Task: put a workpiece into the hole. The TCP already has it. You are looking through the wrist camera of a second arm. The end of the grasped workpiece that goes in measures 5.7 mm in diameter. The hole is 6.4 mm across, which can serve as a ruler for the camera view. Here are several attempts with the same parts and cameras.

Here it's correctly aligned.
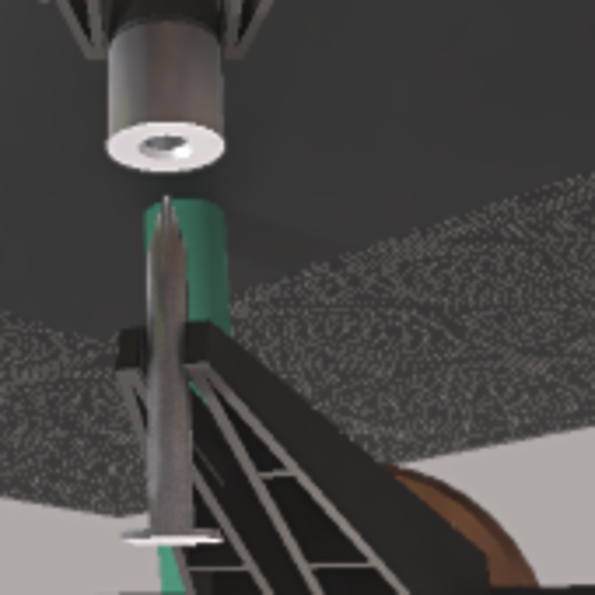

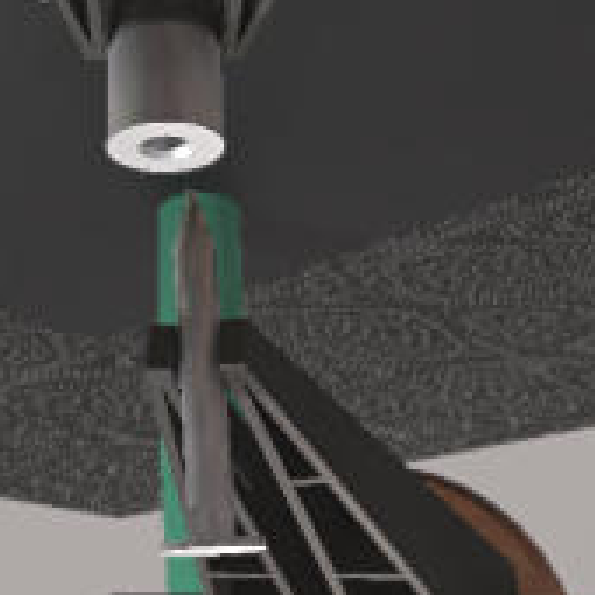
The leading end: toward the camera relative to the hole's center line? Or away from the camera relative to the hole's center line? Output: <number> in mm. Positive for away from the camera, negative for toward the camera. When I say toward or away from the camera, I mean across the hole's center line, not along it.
-6.5
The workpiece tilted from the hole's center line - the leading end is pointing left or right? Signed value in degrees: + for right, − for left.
-2
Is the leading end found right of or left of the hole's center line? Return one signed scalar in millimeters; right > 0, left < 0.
+3.5
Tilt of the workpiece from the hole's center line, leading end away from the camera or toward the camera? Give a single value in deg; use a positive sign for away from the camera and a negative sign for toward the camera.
+1
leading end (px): x=191, y=189

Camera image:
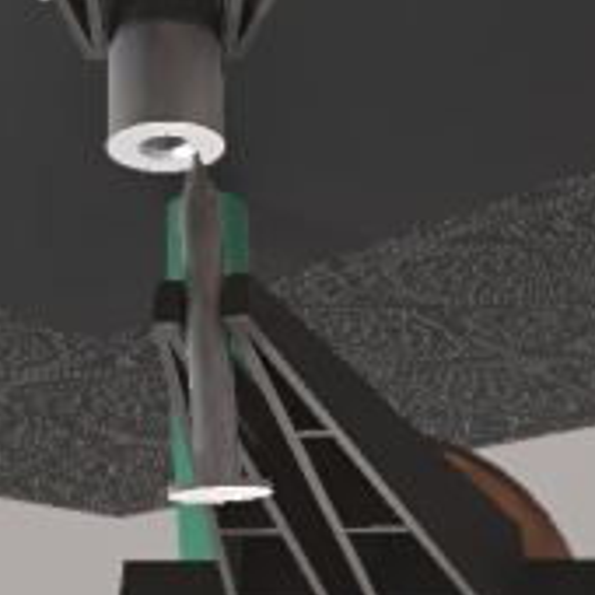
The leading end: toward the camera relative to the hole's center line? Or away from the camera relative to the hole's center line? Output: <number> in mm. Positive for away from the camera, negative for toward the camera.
-5.0
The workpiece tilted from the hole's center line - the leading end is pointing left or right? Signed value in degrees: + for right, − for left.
-2
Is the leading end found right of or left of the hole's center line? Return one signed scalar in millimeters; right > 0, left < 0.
+4.4
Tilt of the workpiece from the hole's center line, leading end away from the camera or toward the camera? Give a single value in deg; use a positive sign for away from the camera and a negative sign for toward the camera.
+2
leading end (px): x=196, y=153

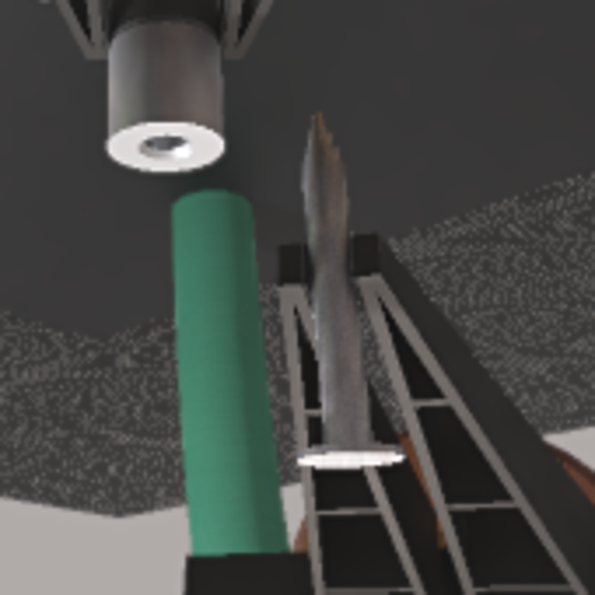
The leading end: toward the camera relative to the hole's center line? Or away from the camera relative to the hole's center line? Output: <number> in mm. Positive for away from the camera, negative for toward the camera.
-9.4
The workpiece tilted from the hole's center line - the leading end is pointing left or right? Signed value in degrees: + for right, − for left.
0
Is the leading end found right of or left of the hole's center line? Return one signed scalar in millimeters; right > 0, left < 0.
+22.1
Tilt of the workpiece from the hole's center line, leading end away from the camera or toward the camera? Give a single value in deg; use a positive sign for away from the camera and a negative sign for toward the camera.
0
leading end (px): x=317, y=112

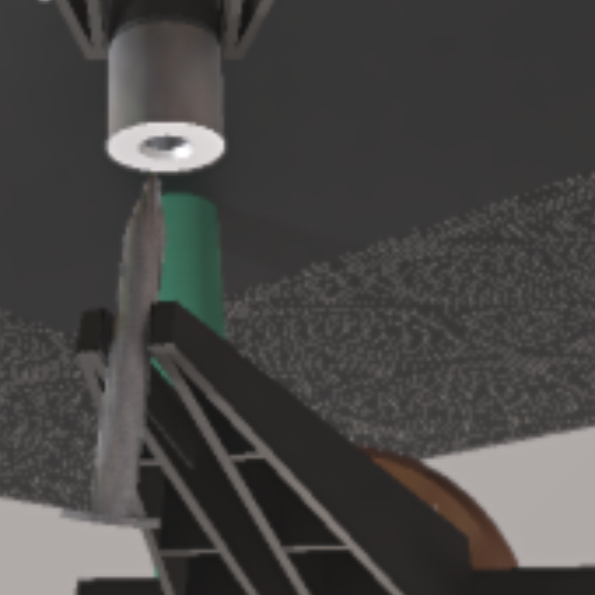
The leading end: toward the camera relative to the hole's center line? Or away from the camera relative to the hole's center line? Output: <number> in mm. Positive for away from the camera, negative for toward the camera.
-5.7
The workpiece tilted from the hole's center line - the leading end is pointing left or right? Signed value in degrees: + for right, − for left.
+7
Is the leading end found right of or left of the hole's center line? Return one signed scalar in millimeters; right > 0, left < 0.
-1.8
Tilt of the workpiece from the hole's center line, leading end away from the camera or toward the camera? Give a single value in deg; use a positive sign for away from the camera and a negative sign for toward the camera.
-7
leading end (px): x=154, y=172

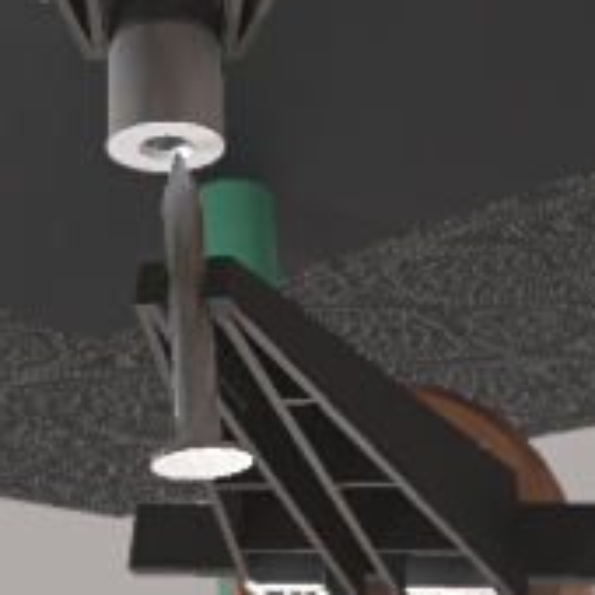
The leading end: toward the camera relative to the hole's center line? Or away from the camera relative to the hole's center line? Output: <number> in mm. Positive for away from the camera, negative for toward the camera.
+1.2
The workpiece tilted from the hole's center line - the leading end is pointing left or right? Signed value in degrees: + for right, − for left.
-3
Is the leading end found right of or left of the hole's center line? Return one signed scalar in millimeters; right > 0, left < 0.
+1.9
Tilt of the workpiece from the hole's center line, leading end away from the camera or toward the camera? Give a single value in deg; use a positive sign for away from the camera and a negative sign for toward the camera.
+8
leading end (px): x=178, y=152
